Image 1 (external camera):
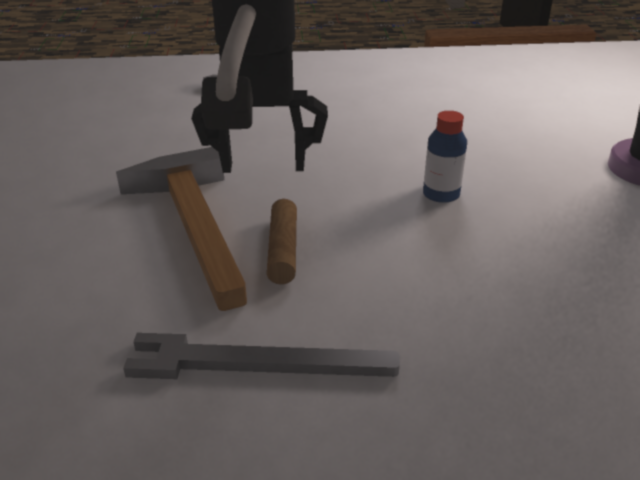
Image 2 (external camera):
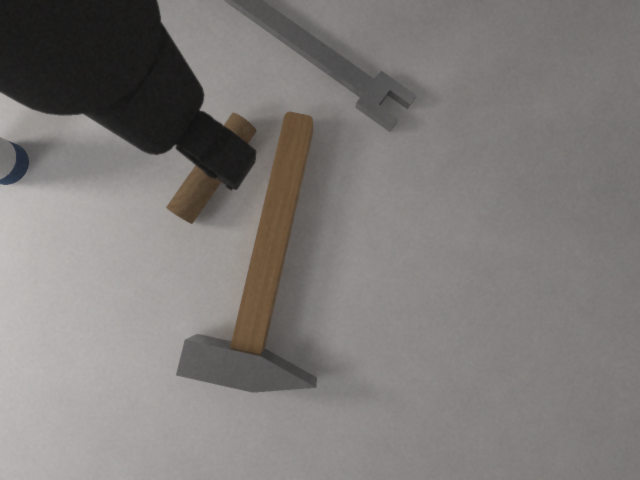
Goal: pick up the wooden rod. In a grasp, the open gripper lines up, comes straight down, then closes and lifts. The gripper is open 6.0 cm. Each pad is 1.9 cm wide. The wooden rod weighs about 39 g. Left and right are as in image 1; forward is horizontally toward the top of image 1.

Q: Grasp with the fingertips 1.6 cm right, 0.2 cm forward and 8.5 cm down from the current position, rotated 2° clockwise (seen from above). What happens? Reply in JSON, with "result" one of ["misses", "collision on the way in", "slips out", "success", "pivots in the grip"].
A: {"result": "success"}
